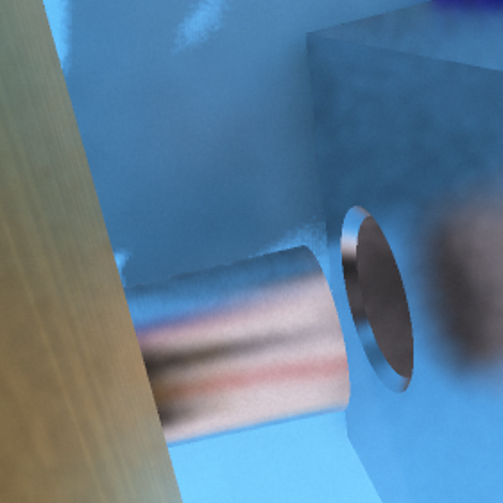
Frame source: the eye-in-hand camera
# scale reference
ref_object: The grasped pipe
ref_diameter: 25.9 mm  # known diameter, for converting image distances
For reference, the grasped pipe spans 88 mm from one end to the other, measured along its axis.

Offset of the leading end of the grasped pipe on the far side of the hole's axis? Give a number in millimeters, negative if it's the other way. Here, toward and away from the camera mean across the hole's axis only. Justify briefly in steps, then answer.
Tip at (320, 327), hole at (373, 300)
Gap along the axis ≈ 9.7 mm
Pushed straight in, it lands at (383, 313)
Its miss has a component of 7.0 px to the near side
Scale that way ≈ 1.93 px/mm
Offset = 7.0 / 1.93 = 3.6 mm
Answer: -3.6

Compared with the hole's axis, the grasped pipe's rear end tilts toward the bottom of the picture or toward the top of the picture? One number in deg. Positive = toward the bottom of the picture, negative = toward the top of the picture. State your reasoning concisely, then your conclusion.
Tip at (320, 327)
20 mm back along its center line: (193, 355)
If it were straight, that would be at (193, 355)
The difference has a component of 0.0 px toward the bottom of the picture
At about 6.41 px/mm, that's 0.0 / 6.41 = 0.0 mm
Its rear end leans asin(0.0 / 20) = 0° that way
Answer: 0

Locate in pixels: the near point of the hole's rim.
(400, 292)

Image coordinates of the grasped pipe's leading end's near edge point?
(340, 324)

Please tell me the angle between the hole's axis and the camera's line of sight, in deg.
74 degrees

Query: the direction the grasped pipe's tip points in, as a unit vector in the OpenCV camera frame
[0.97, -0.22, -0.07]
